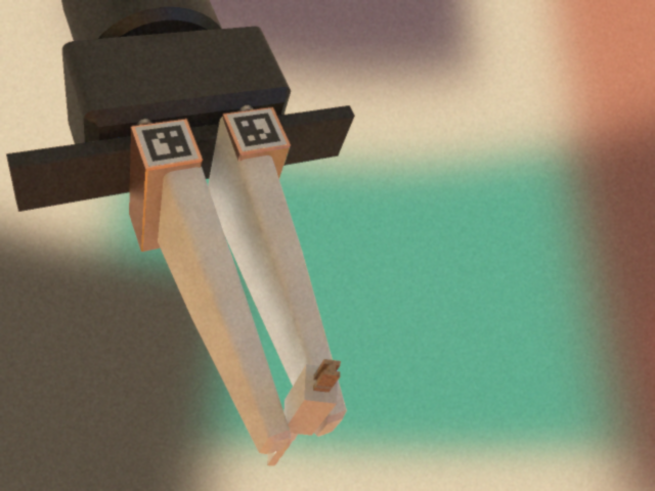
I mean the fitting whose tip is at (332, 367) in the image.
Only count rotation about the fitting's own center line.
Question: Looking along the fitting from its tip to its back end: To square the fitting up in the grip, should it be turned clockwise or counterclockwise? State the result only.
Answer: Counterclockwise
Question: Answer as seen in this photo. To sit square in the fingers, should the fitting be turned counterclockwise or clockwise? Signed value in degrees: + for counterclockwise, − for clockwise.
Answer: 24.8
